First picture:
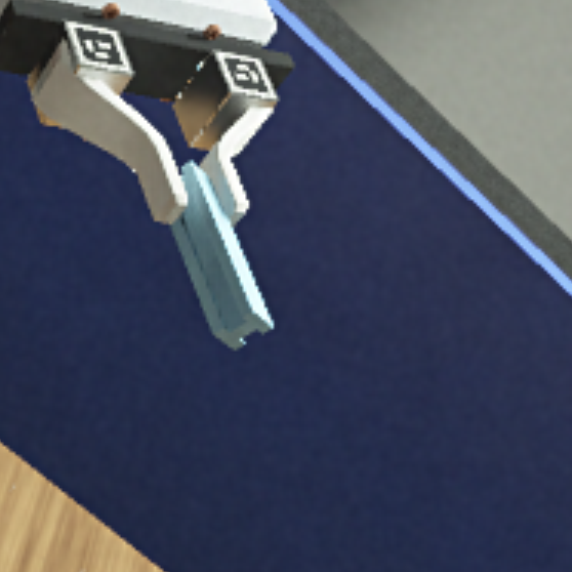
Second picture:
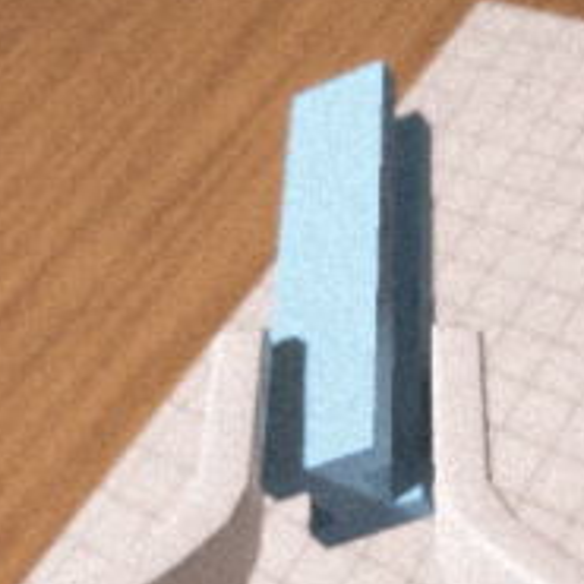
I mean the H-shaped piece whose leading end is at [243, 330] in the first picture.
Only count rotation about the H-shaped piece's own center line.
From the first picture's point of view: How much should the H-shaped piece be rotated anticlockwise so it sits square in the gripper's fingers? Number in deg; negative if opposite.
29
